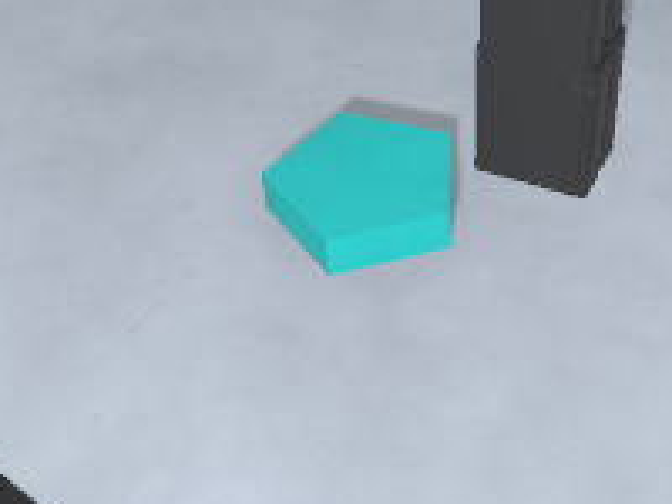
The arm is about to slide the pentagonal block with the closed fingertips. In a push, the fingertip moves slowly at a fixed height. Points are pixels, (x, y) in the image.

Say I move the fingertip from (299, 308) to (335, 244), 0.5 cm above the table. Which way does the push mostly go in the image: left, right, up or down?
up

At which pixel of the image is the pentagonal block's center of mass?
(365, 190)

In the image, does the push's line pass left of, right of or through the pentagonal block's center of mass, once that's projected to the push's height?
Through it

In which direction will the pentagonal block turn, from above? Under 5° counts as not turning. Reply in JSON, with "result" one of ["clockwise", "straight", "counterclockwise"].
{"result": "straight"}
